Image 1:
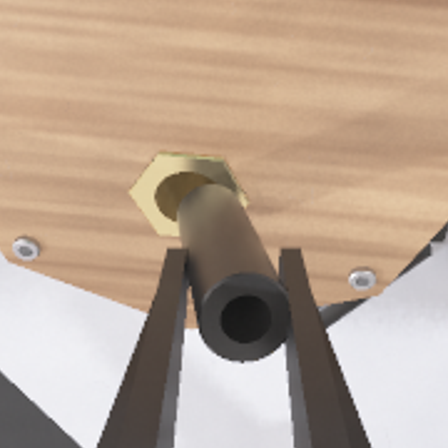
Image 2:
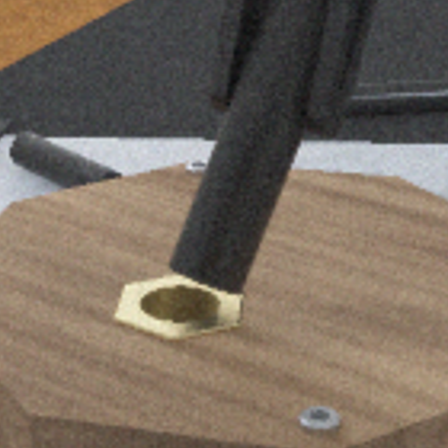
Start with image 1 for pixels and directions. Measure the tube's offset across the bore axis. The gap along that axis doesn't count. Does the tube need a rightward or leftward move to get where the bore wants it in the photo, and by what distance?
Leftward, 5.0 mm

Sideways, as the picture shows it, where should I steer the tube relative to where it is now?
Further left

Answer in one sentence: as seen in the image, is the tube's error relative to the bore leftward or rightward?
Its error is rightward.

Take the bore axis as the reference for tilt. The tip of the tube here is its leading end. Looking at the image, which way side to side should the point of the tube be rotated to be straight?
Right

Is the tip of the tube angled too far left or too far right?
Too far left

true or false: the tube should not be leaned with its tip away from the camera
true
